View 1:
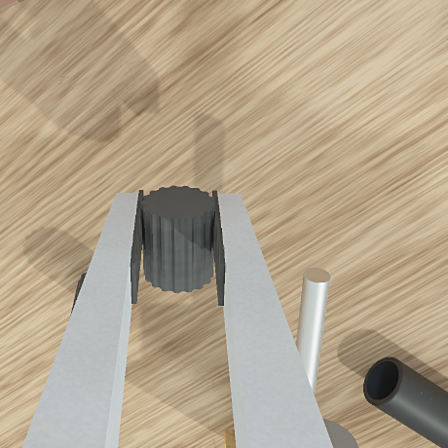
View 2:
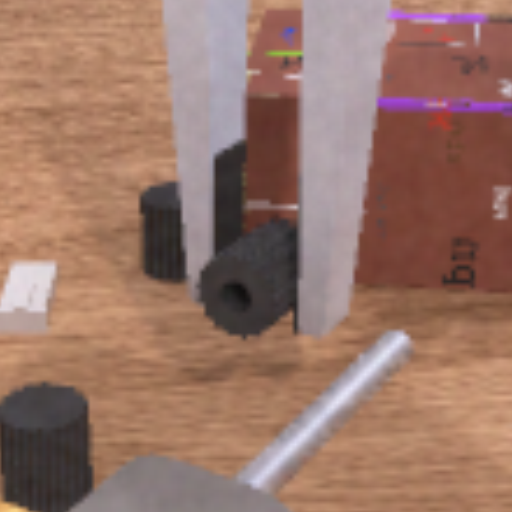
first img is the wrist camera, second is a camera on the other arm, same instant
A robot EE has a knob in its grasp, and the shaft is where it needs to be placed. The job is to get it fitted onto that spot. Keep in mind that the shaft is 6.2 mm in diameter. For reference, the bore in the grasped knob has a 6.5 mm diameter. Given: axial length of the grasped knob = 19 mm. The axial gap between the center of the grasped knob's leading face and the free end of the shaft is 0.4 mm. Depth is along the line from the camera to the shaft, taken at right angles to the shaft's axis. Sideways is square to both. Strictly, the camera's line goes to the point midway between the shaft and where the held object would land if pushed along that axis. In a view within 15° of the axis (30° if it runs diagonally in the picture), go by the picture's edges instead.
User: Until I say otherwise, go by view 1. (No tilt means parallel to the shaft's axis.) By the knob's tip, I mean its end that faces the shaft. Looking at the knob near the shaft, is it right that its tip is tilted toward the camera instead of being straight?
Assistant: Yes
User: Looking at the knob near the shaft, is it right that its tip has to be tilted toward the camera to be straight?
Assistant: No
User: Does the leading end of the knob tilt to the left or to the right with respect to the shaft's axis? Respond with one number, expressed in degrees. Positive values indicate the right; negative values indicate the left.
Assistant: 1
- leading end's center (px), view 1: x=178, y=272
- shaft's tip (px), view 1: x=317, y=275
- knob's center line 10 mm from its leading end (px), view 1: x=178, y=236
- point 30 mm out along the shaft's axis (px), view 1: x=330, y=161
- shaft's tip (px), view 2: x=396, y=345
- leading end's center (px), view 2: x=235, y=296
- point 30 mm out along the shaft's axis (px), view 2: x=464, y=278
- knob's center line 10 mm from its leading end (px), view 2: x=261, y=277
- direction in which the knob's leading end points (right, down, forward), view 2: [-0.53, 0.36, -0.77]
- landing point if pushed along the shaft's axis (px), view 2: x=234, y=297
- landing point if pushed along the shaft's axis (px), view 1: x=178, y=274
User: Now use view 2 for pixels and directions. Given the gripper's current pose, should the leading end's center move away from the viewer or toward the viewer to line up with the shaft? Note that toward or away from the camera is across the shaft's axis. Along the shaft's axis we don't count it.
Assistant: toward
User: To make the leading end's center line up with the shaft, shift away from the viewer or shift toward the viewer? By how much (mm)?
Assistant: 21 mm toward
